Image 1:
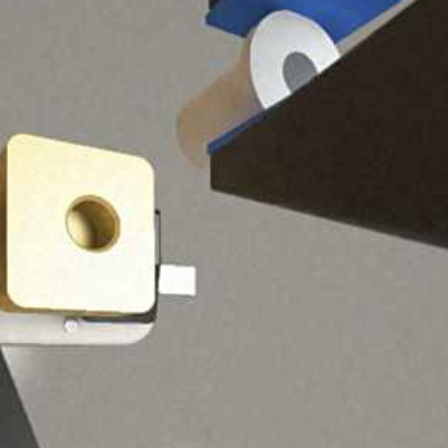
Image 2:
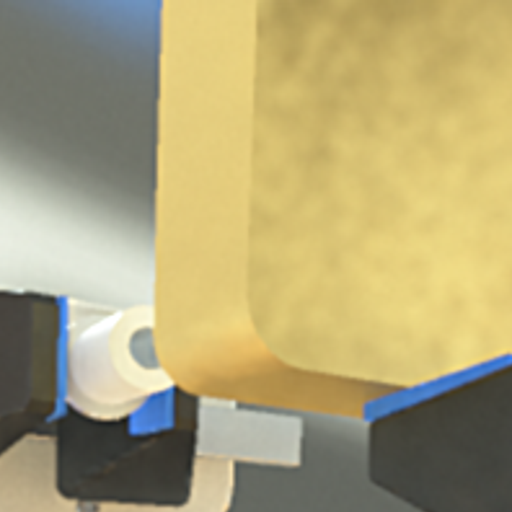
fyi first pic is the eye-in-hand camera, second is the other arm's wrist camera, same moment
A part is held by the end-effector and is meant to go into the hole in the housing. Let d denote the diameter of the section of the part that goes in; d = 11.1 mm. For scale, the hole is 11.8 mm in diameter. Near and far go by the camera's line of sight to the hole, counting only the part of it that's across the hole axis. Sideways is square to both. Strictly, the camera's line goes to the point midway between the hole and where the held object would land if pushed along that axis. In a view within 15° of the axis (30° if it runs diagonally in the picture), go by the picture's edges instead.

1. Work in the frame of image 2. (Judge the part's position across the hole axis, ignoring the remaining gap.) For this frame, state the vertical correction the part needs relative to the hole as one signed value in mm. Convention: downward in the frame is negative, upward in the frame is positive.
+4.3 mm

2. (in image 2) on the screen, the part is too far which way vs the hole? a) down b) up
a
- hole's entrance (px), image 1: (93, 223)
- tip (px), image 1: (208, 135)
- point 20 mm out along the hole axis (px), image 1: (128, 204)
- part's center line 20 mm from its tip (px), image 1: (297, 79)
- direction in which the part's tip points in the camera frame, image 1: [-0.55, 0.02, 0.84]
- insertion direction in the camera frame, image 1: [-0.55, 0.02, 0.84]
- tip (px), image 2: (149, 348)
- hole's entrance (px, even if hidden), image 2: (396, 181)
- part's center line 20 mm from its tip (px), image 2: (103, 367)
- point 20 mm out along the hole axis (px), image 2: (286, 239)
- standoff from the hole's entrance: 59.6 mm
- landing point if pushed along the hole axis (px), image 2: (395, 243)
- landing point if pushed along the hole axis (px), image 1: (73, 220)

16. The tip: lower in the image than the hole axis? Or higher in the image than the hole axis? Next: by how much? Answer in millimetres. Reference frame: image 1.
higher, 3.0 mm
